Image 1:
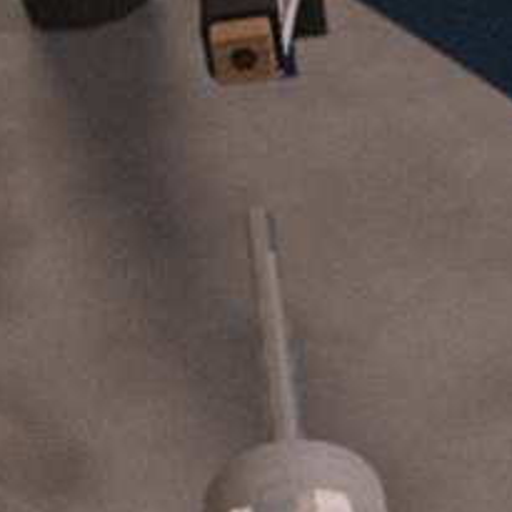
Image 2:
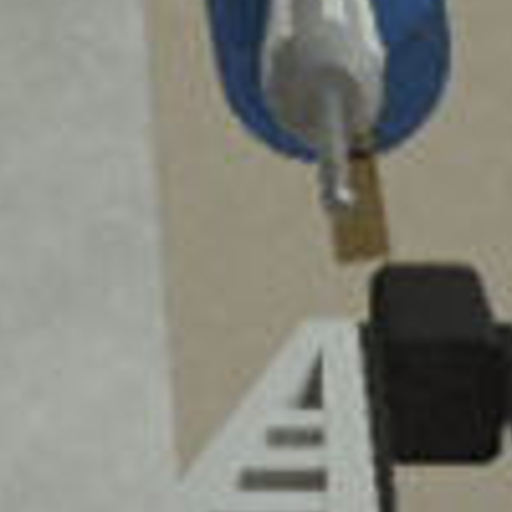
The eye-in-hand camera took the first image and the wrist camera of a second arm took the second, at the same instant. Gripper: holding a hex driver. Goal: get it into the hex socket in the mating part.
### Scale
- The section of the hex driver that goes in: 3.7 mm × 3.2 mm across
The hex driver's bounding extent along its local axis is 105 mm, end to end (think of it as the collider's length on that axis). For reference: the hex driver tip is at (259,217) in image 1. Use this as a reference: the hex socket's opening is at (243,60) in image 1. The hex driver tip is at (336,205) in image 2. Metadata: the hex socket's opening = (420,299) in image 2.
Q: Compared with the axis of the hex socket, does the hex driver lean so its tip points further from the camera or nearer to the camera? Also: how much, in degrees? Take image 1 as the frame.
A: 0 deg
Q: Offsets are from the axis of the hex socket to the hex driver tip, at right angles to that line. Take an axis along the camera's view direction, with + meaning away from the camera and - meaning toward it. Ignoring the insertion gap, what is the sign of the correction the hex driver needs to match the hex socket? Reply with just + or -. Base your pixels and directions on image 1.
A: -
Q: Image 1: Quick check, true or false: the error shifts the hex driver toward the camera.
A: False
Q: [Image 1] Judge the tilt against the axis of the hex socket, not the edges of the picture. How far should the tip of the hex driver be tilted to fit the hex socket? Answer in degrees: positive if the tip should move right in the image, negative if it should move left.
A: +2°
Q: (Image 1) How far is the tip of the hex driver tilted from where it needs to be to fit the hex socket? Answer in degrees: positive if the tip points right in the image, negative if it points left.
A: -2°
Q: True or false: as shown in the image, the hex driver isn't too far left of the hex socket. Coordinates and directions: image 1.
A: True
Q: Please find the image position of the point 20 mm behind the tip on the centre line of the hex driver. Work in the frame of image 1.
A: (271,316)
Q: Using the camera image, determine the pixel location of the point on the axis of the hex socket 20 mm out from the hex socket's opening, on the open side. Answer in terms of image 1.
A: (246,127)
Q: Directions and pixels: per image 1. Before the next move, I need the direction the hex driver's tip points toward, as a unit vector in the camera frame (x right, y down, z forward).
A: [-0.04, -0.75, 0.66]
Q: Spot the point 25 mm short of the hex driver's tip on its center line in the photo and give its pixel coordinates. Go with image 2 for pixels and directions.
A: (329,141)
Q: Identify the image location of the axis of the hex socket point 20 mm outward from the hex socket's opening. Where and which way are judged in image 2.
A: (406,234)
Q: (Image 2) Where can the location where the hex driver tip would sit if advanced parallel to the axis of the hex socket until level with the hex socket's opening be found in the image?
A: (343,297)
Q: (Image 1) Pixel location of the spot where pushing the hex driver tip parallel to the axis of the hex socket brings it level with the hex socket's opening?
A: (253,107)
